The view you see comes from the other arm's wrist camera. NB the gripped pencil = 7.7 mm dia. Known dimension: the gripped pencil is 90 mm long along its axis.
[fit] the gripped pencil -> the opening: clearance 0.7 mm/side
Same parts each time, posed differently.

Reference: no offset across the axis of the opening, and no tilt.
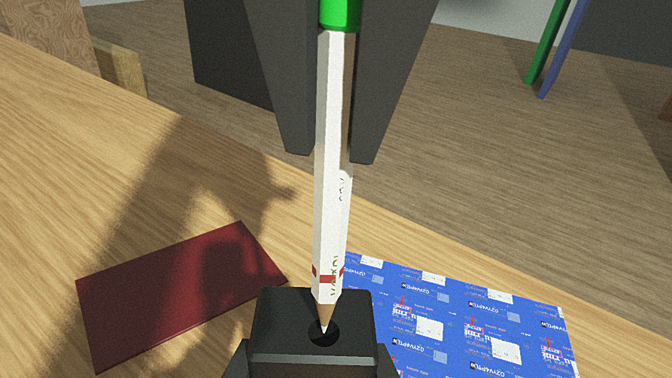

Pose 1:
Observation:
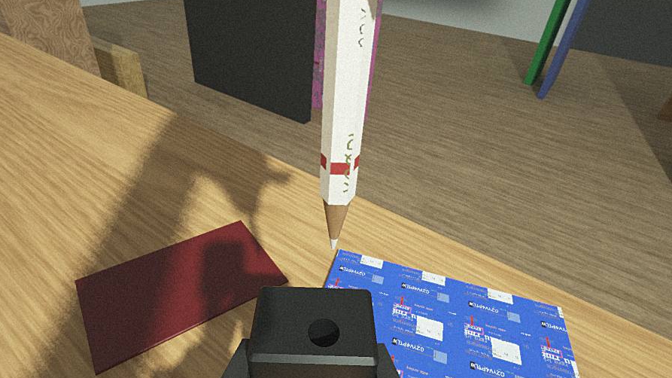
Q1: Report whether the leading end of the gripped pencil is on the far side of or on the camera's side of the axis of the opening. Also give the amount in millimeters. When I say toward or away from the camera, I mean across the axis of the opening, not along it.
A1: far side, 3.8 mm
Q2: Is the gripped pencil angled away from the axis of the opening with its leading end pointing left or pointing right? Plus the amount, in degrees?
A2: 0°

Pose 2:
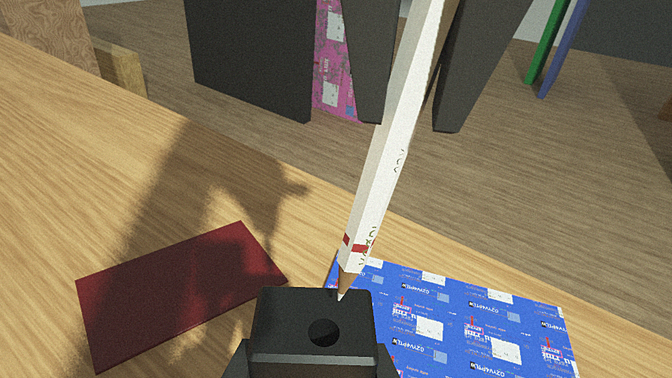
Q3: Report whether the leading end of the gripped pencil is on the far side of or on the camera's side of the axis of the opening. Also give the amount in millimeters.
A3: far side, 6.6 mm
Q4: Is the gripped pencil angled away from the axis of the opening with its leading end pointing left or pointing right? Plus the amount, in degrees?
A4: left, 8°

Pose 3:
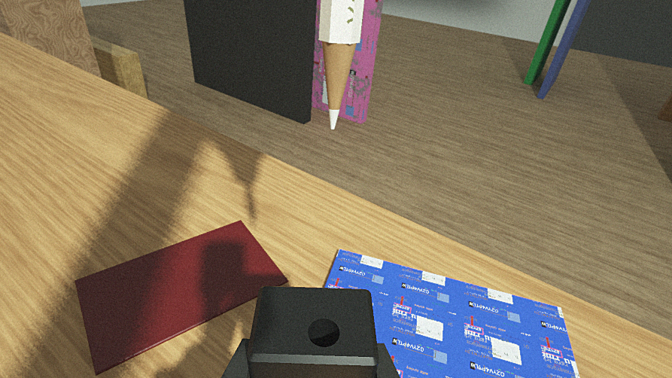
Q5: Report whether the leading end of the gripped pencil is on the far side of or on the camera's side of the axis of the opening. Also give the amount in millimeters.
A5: far side, 8.8 mm
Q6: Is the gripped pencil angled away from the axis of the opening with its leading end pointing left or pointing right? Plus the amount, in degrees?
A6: left, 1°

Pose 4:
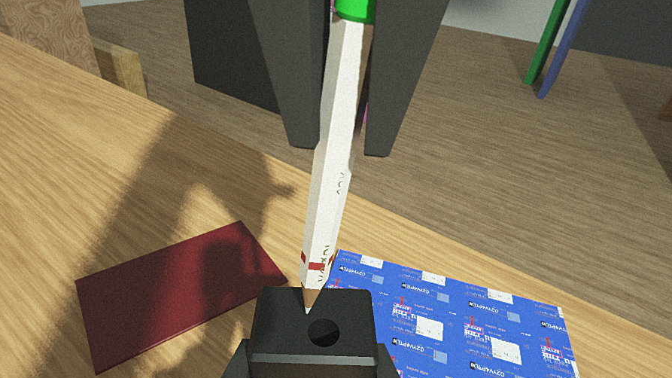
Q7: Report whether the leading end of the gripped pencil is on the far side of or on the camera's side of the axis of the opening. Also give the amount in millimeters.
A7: far side, 4.0 mm
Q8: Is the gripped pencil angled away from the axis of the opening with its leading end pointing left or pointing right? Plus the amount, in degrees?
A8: left, 5°

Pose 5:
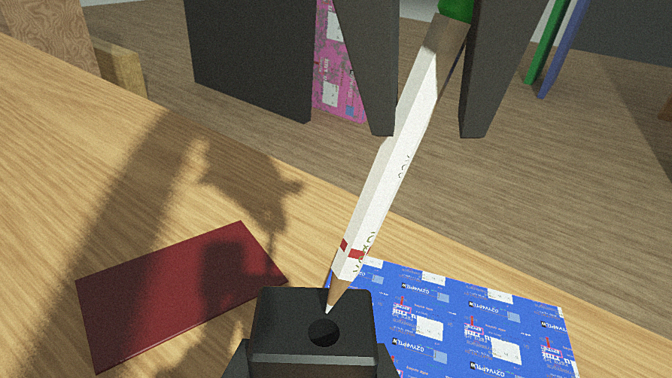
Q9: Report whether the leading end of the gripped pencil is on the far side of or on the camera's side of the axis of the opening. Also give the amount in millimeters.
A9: far side, 4.7 mm
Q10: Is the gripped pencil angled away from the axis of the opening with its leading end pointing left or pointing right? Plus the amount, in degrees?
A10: left, 14°
